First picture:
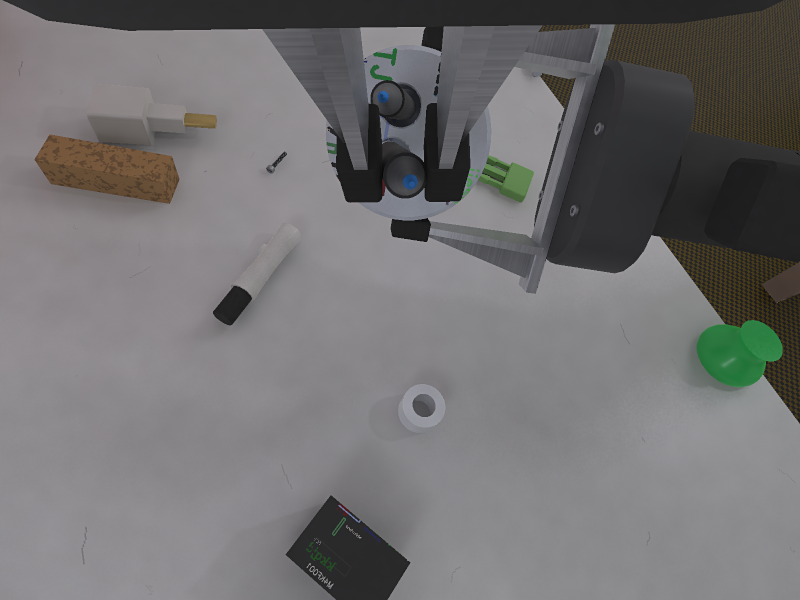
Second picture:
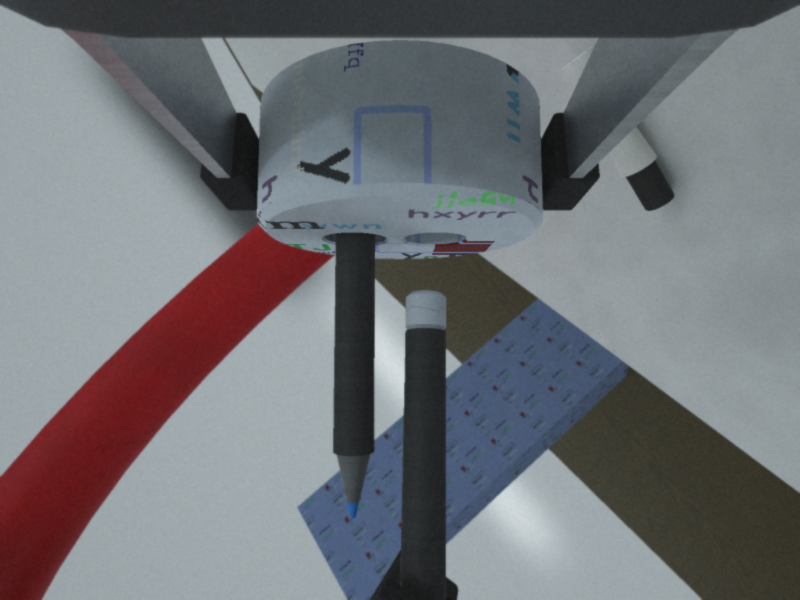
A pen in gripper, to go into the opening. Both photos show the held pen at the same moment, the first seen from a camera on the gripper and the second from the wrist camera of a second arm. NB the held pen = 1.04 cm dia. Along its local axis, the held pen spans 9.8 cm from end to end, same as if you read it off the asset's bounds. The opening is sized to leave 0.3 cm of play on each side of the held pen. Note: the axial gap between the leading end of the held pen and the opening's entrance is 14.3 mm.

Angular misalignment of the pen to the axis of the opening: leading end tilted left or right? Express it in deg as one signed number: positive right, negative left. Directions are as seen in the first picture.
-8
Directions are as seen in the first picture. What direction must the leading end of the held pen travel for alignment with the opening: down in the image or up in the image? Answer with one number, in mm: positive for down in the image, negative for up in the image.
2
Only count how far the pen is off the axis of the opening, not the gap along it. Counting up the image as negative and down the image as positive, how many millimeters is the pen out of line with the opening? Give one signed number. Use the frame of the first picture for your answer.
-2 mm
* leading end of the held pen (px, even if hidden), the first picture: x=388, y=154
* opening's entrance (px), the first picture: x=392, y=158
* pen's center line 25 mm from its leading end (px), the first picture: x=392, y=158
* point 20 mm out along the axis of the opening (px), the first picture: x=387, y=161
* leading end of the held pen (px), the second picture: x=425, y=294
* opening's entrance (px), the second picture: x=434, y=240
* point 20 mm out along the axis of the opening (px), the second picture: x=435, y=316
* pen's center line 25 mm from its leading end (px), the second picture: x=424, y=392
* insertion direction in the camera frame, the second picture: [0.00, -1.00, 0.09]
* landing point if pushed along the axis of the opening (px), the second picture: x=425, y=240
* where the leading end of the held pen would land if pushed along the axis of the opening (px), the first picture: x=391, y=152
